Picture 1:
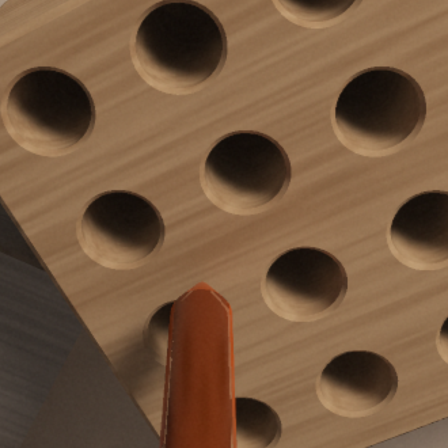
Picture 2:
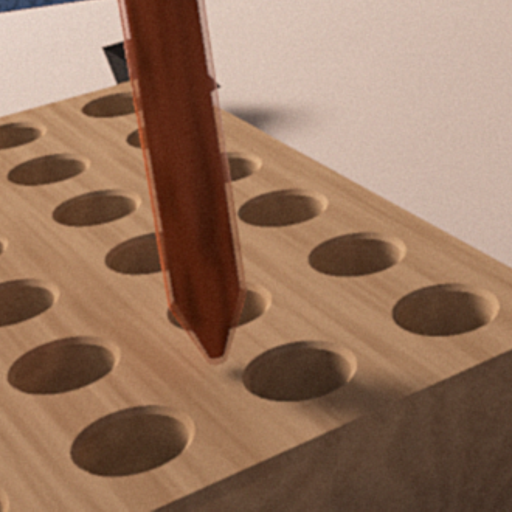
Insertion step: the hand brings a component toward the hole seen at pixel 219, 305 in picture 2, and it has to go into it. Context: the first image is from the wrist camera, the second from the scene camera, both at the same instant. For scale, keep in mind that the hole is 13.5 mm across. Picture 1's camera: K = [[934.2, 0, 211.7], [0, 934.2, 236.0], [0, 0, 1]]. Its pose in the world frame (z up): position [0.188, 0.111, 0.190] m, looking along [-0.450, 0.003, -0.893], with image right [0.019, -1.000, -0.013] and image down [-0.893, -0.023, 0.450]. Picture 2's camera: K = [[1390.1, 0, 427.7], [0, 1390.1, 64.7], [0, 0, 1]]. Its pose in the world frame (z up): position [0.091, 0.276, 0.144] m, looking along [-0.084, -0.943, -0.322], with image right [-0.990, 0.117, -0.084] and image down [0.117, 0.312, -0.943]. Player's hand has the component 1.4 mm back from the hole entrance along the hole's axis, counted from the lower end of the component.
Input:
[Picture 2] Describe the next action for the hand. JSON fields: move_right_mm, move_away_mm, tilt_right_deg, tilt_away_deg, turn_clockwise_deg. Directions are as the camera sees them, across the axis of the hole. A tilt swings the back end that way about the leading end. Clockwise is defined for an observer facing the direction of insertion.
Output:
{"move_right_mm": 1.4, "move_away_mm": 17.6, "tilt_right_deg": 0, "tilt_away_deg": -1, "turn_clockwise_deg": 0}
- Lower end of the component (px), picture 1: [202, 288]
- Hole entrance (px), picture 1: [304, 285]
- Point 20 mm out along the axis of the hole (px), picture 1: [313, 349]
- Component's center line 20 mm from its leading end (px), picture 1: [200, 353]
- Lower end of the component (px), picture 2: [217, 359]
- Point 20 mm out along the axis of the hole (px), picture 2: [200, 178]
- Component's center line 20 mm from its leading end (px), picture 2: [195, 221]
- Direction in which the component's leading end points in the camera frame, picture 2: [0.09, 0.95, 0.31]
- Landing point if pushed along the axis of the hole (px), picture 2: [218, 369]
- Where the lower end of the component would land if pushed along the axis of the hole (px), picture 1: [202, 284]
